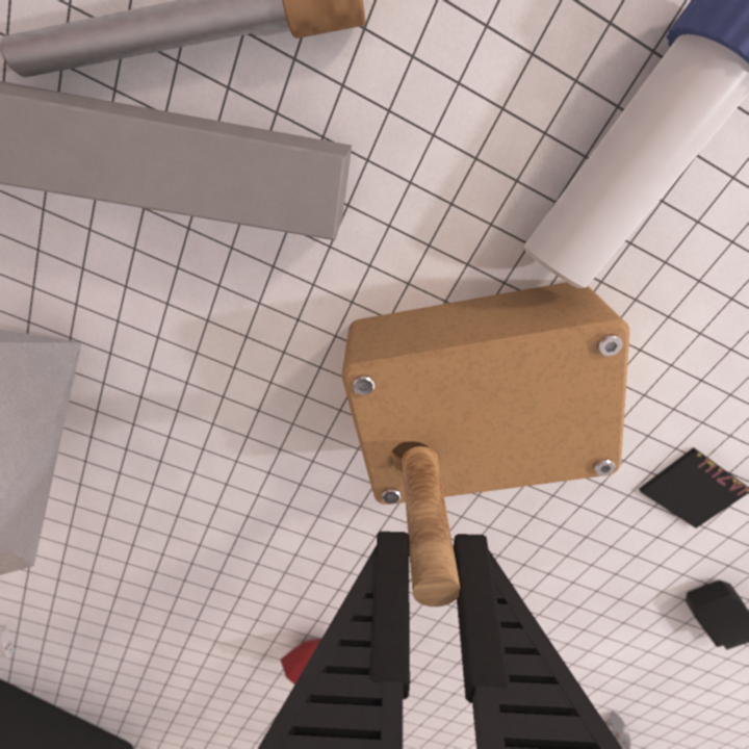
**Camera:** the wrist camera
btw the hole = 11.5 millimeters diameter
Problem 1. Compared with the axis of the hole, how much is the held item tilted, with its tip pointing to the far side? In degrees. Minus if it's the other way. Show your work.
If it were straight, the held item would be seen about 40° from end-on
It's seen about 41° from end-on
Its rear end leans 41 - 40 = 1° to the far side, so its tip points to the near side
Final answer: -1
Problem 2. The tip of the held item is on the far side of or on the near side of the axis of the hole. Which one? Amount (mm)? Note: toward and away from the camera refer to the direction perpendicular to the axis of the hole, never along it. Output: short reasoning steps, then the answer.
Tip at (419, 460), hole at (410, 459)
Gap along the axis ≈ 3.0 mm
Pushed straight in, it lands at (419, 453)
Its miss has a component of 5.8 px to the near side
Scale that way ≈ 2.78 px/mm
Offset = 5.8 / 2.78 = 2.1 mm
Final answer: 2.1 mm to the near side
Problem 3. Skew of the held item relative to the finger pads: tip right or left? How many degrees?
3° left
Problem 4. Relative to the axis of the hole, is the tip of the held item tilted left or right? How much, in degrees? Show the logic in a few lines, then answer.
Tip at (419, 460)
30 mm back along its center line: (431, 550)
If it were straight, that would be at (428, 549)
The difference has a component of 2.9 px right
At about 4.55 px/mm, that's 2.9 / 4.55 = 0.6 mm
Its rear end leans asin(0.6 / 30) = 1° that way, so its tip points left
Final answer: 1° left
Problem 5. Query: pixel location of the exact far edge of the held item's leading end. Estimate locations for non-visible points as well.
(420, 473)
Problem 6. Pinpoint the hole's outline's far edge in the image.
(412, 475)
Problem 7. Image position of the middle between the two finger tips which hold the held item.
(430, 542)
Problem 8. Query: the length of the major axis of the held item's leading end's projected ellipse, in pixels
35
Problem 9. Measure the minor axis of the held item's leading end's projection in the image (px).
27
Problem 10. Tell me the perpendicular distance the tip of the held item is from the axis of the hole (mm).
3.3
